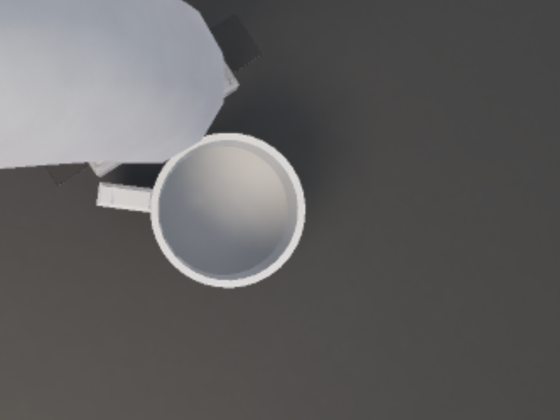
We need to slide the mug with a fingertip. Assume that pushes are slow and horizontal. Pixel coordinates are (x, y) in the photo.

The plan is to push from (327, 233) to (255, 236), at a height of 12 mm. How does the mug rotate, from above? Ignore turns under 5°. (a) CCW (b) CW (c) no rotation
b
